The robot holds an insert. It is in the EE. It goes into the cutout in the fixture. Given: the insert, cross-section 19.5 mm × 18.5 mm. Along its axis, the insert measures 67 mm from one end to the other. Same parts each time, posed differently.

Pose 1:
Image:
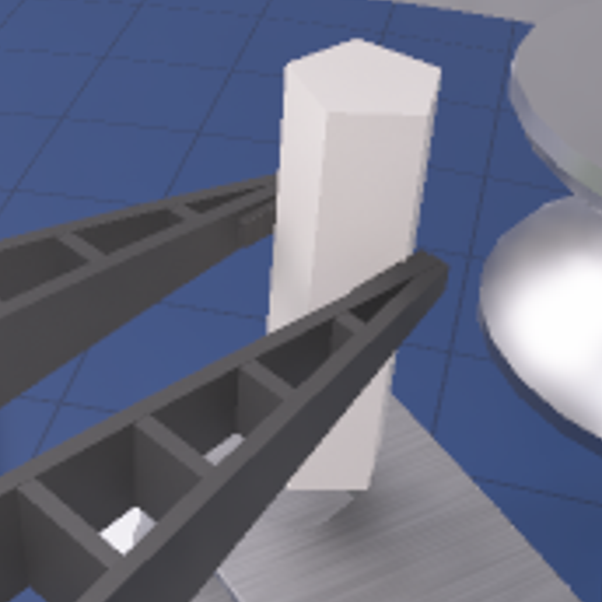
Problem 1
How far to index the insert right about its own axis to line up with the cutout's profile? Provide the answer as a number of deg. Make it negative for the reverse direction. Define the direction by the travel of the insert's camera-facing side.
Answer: -28
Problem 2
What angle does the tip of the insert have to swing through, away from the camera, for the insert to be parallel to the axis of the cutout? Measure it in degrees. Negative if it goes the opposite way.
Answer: -3
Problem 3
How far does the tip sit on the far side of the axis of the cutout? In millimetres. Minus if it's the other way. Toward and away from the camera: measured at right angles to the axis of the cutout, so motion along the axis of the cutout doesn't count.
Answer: 2.3
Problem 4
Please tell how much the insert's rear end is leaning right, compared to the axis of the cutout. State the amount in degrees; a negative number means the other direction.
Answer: 2
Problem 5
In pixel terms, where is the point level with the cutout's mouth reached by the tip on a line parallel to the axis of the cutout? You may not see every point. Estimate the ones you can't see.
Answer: [320, 479]

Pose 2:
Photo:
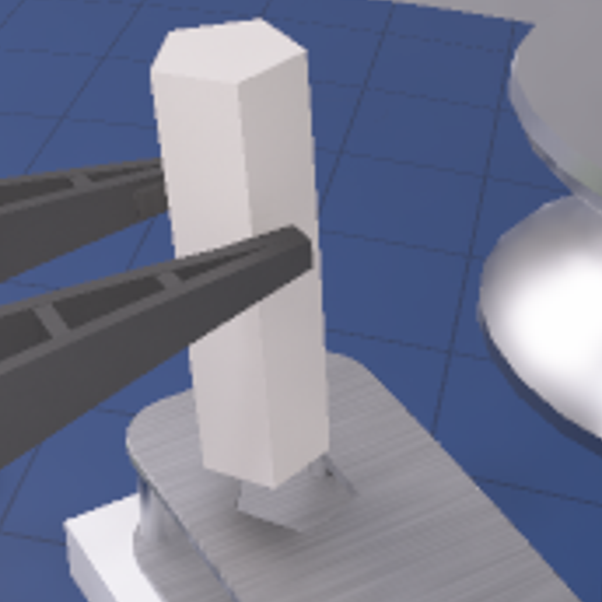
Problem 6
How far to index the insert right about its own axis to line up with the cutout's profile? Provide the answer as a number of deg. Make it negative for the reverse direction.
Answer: 3
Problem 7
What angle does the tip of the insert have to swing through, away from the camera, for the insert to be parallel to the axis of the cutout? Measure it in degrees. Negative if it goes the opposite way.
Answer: 2
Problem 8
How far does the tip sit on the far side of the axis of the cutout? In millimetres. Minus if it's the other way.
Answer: 1.6
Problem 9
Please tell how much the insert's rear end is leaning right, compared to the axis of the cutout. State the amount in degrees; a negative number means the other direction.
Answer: -6
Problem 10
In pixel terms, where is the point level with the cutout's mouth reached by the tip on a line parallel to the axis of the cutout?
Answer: [262, 478]

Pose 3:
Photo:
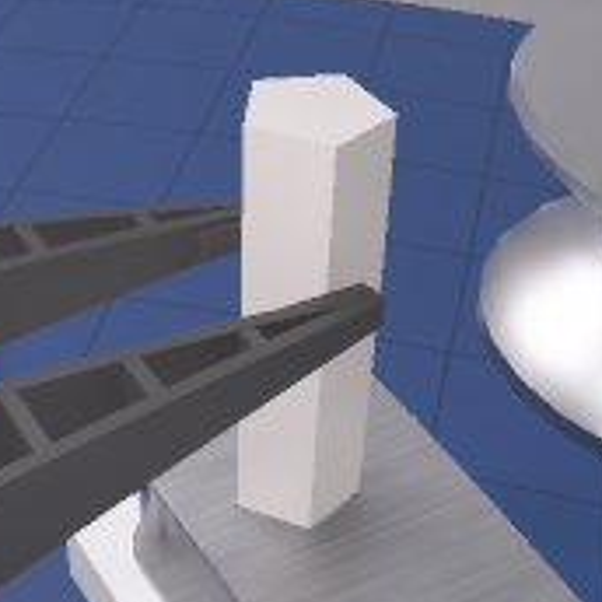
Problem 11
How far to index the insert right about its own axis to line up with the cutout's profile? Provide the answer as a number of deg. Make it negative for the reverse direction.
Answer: 0
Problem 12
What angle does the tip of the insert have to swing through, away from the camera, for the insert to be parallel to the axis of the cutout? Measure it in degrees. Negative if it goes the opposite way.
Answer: 0
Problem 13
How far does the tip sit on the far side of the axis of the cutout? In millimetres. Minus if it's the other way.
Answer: 0.0
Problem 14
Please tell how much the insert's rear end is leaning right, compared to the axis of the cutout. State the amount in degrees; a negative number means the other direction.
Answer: 0
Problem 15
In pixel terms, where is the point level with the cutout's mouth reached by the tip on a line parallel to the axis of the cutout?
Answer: [293, 487]

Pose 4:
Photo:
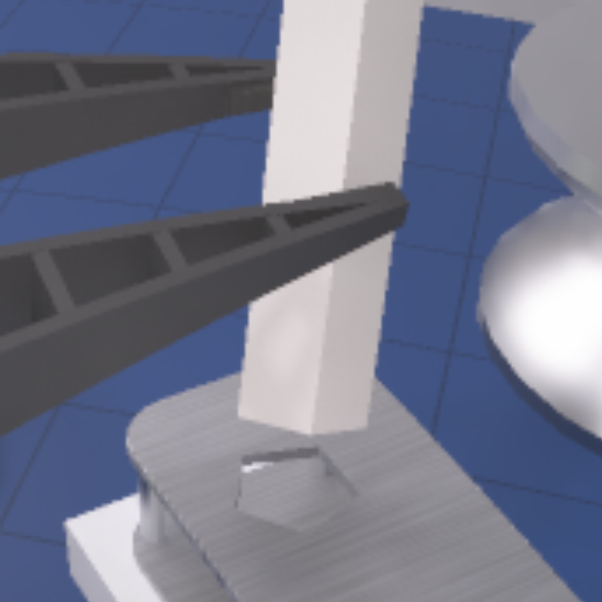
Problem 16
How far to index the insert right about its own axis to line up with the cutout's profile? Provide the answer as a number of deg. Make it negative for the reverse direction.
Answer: 6
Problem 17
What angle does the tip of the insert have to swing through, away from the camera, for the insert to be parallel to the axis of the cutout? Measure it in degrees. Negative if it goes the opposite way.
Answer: 28
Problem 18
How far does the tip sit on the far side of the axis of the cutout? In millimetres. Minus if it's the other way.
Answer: -0.1
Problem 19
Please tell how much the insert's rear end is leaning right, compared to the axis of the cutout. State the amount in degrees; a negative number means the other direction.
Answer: 4
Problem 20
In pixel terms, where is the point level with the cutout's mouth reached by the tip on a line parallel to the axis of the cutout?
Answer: [294, 487]
